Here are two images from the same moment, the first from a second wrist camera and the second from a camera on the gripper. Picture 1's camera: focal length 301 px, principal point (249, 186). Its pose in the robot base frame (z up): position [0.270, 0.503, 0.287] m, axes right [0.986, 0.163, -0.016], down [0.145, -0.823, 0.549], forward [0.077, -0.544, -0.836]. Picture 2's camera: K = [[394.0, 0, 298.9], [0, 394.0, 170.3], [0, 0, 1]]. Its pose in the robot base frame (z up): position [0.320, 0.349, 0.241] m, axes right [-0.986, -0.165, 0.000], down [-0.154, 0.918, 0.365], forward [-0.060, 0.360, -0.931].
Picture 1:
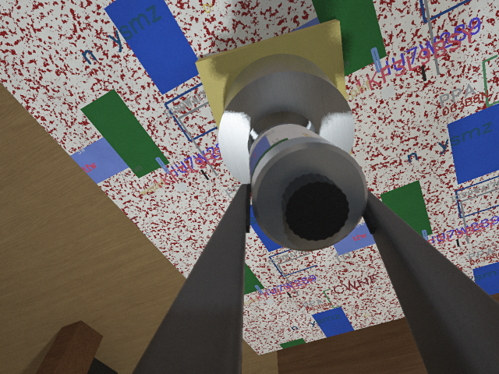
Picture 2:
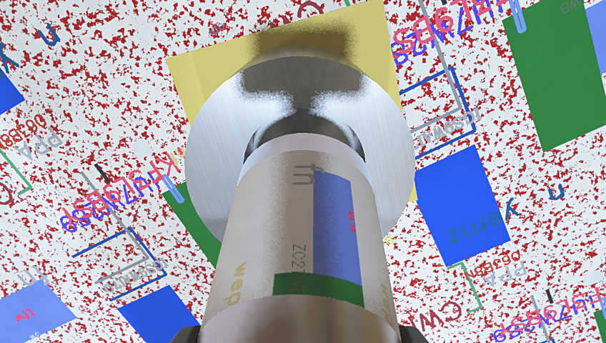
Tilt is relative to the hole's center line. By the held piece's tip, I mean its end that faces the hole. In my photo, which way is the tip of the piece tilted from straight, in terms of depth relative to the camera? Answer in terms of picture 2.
Toward the camera

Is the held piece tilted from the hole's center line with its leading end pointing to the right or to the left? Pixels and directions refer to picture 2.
right

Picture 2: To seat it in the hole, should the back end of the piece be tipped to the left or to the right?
right

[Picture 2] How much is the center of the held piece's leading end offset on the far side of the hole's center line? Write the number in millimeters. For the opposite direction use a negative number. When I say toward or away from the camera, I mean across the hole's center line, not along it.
0

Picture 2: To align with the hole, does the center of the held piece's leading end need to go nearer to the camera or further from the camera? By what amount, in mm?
0 mm

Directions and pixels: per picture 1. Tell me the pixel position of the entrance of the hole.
(282, 145)

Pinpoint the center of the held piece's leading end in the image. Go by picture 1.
(285, 159)

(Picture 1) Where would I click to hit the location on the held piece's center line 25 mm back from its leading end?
(290, 167)

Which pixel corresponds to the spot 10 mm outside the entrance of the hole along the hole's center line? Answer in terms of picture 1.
(283, 151)

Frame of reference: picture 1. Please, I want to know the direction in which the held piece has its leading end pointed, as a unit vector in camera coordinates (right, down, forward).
[-0.02, -0.31, 0.95]

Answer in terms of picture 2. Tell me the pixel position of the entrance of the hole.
(304, 168)

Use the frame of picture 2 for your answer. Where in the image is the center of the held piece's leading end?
(305, 186)

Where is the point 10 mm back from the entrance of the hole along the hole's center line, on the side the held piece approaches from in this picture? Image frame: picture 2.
(304, 176)

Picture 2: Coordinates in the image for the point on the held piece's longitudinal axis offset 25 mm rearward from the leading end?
(303, 233)

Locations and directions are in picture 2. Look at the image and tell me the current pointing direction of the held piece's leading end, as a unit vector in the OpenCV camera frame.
[0.03, -0.60, 0.80]

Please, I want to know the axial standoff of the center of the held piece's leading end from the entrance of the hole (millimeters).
21 mm

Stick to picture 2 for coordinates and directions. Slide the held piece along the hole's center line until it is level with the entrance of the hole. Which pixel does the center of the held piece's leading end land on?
(304, 167)

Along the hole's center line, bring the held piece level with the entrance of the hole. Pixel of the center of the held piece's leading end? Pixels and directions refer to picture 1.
(282, 146)
